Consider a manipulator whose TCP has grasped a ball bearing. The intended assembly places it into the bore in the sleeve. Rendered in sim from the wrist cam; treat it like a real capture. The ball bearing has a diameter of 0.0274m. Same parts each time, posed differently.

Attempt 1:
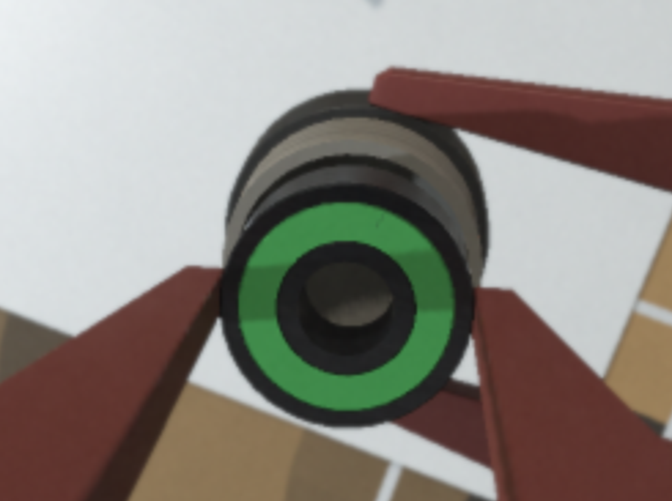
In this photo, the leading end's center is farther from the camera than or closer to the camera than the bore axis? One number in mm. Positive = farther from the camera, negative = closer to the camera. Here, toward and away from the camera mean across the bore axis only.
0.0
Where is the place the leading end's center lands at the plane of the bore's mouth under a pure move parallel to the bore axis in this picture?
(352, 267)

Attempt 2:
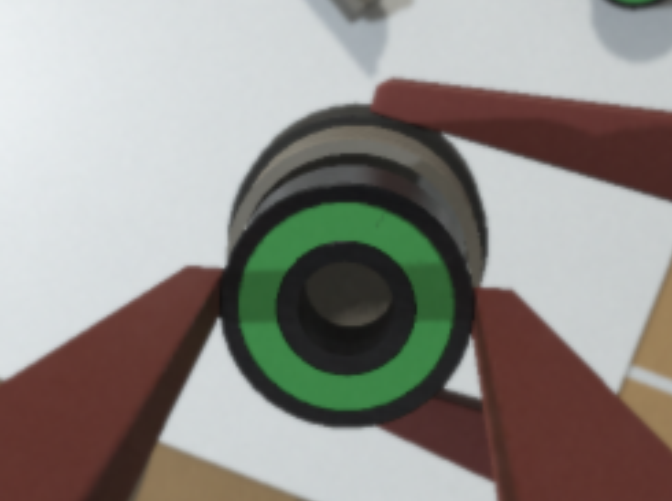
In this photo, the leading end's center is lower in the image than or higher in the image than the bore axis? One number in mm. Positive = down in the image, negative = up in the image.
0.0
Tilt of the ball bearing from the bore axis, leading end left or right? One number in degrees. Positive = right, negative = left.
0
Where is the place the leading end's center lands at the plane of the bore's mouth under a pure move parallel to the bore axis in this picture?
(353, 266)

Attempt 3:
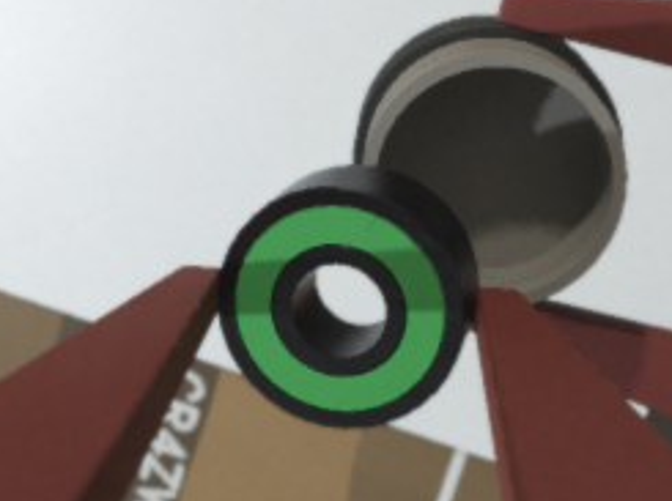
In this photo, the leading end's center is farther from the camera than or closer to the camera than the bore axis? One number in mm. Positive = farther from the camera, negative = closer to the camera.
9.0
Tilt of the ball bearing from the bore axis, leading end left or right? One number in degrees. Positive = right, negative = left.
10
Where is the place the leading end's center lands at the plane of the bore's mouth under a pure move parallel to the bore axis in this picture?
(362, 263)
